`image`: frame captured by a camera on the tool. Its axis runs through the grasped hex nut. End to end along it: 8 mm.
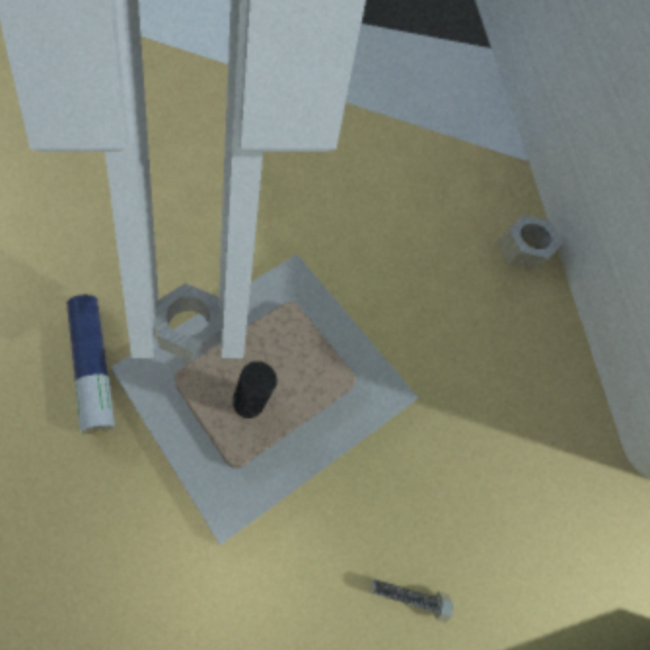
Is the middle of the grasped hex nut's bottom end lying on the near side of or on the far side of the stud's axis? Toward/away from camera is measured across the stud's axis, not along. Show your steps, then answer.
Leading end at [188, 329], stud at [258, 378]
Gap along the axis ≈ 2.8 mm
Pushed straight on, it lands at [188, 333]
Its miss has a component of 31.5 px to the far side
Scale that way ≈ 3.64 px/mm
Offset = 31.5 / 3.64 = 8.7 mm
So: far side
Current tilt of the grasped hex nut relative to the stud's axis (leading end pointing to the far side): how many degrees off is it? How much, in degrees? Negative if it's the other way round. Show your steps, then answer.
If it were straight, the grasped hex nut would be seen about 21° from end-on
It's seen about 24° from end-on
Its tail end leans 24 - 21 = 3° to the far side, so its leading end points to the near side
So: -3
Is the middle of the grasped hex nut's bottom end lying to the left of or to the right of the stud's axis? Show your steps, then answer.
Leading end at [188, 329], stud at [258, 378]
Gap along the axis ≈ 2.8 mm
Pushed straight on, it lands at [188, 333]
Its miss has a component of 76.9 px left
Scale that way ≈ 3.83 px/mm
Offset = 76.9 / 3.83 = 20.1 mm
So: left
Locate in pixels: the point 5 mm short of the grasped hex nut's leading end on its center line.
[188, 321]
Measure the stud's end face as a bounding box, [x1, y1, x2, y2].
[239, 360, 277, 396]
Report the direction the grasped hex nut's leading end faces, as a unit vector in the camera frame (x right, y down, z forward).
[0.00, 0.46, 0.89]
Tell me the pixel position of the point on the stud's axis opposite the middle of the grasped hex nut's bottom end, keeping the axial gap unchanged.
[259, 375]
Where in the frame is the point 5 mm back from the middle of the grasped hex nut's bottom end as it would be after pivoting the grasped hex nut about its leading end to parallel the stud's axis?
[188, 322]
